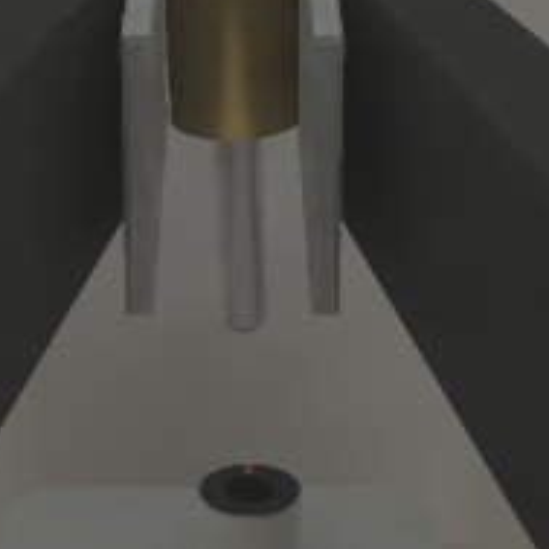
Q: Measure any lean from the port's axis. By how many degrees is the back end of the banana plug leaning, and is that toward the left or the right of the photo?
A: 2°, toward the left.

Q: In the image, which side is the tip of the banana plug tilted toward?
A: Right

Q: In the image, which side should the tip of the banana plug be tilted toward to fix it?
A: Left
